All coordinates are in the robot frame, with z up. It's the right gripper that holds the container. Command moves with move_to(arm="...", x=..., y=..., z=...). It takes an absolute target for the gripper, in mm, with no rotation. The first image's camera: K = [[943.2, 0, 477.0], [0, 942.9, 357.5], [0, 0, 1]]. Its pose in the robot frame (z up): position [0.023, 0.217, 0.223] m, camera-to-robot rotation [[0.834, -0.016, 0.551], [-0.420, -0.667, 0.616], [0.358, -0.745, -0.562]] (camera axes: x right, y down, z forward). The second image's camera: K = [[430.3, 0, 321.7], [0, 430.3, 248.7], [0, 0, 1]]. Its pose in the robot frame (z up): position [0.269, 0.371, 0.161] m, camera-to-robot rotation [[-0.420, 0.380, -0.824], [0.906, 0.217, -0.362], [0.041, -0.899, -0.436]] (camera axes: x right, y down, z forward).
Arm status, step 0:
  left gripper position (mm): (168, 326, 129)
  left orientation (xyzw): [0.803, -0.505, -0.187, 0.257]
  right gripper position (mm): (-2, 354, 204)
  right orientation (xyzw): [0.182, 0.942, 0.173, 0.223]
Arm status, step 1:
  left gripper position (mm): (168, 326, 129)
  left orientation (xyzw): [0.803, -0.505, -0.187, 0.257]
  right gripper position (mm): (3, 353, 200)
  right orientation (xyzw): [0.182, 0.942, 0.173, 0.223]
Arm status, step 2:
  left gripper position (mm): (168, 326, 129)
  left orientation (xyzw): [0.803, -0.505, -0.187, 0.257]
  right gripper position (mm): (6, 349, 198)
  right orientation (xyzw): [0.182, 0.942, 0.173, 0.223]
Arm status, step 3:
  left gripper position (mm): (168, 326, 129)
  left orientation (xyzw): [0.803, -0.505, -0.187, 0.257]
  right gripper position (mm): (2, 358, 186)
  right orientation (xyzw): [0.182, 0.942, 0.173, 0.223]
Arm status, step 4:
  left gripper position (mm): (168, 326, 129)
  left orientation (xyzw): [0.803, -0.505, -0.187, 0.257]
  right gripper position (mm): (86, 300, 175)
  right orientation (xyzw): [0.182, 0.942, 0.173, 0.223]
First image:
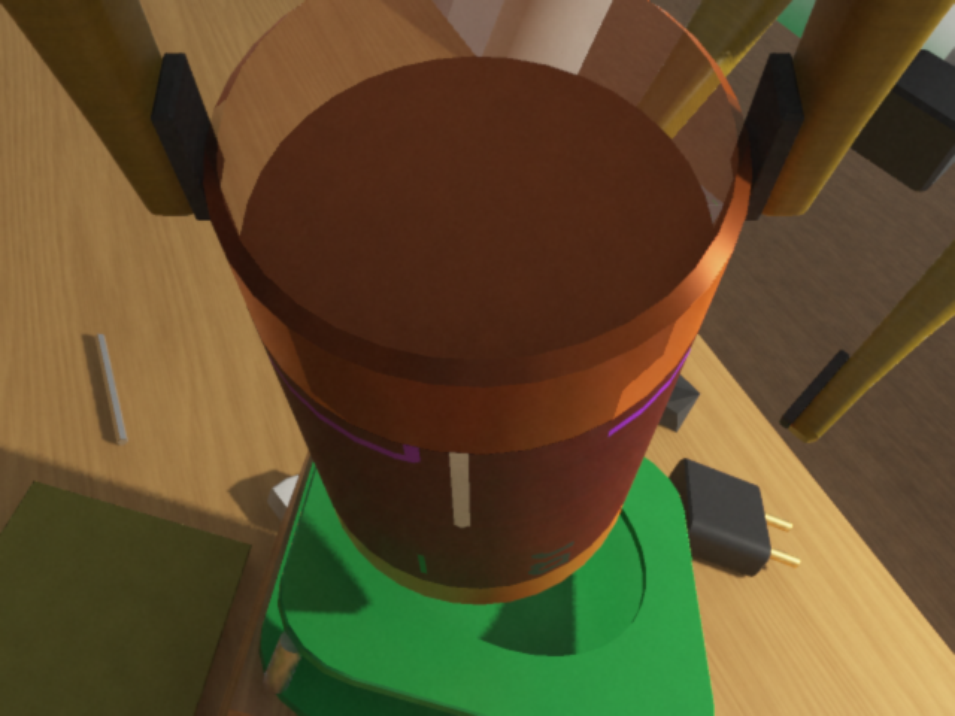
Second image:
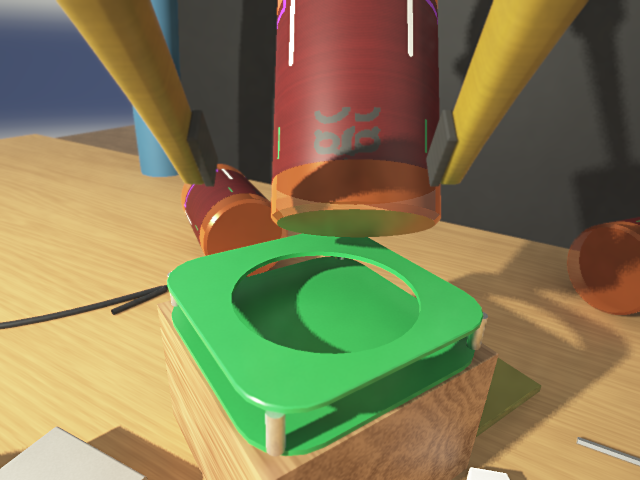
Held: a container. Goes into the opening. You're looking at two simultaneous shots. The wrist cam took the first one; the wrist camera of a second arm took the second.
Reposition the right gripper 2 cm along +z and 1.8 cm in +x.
move_to(arm="right", x=104, y=300, z=195)

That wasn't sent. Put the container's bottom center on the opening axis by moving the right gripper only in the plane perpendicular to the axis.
move_to(arm="right", x=102, y=297, z=175)
